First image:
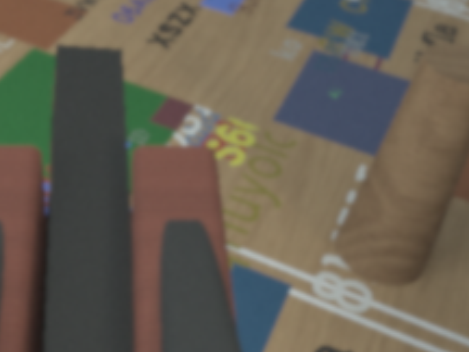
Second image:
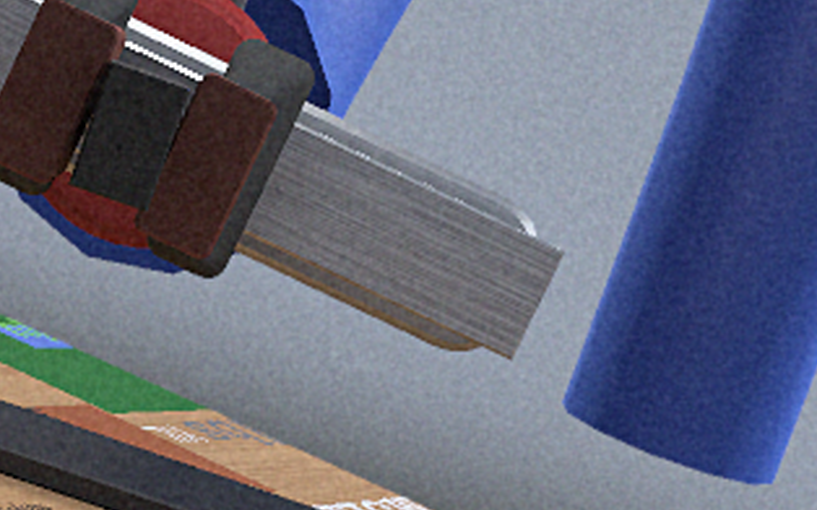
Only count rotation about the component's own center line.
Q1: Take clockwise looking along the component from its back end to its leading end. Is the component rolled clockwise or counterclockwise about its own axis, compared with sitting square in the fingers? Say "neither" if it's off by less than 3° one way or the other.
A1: clockwise
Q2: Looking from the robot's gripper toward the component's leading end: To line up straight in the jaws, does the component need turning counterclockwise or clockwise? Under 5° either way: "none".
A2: counterclockwise
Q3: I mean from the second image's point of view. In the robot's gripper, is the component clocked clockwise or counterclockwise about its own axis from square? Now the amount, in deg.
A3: counterclockwise, 6.0°
